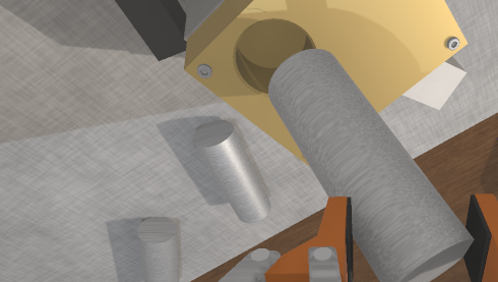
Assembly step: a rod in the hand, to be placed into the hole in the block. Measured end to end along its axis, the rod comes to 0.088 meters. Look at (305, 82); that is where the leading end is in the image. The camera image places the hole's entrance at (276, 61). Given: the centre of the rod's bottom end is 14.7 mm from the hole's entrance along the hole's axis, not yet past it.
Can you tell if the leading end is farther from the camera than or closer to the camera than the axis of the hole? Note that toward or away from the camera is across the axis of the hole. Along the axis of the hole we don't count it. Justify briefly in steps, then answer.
Leading end at (305, 82), hole at (276, 61)
Gap along the axis ≈ 14.7 mm
Pushed straight in, it lands at (299, 65)
Its miss has a component of 9.3 px farther from the camera
Scale that way ≈ 2.27 px/mm
Offset = 9.3 / 2.27 = 4.1 mm
=> Farther
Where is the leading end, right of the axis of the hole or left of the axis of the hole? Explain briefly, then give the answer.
Leading end at (305, 82), hole at (276, 61)
Gap along the axis ≈ 14.7 mm
Pushed straight in, it lands at (299, 65)
Its miss has a component of 21.3 px right
Scale that way ≈ 2.4 px/mm
Offset = 21.3 / 2.4 = 8.9 mm
=> Right
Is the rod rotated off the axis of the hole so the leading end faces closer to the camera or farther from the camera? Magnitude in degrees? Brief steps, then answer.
Leading end at (305, 82)
50 mm back along its center line: (368, 176)
If it were straight, that would be at (329, 163)
The difference has a component of 29.1 px farther from the camera
At about 2.23 px/mm, that's 29.1 / 2.23 = 13.0 mm
Its back end leans asin(13.0 / 50) = 15° that way, so its leading end points closer to the camera
=> Closer, 15 degrees
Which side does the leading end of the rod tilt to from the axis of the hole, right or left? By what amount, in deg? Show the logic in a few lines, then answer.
Leading end at (305, 82)
50 mm back along its center line: (368, 176)
If it were straight, that would be at (329, 163)
The difference has a component of 37.6 px right
At about 3.03 px/mm, that's 37.6 / 3.03 = 12.4 mm
Its back end leans asin(12.4 / 50) = 14° that way, so its leading end points left
=> Left, 14 degrees
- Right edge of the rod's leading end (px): (339, 67)
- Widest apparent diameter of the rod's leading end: 78 px
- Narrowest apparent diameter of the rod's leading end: 55 px
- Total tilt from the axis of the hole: 21 degrees
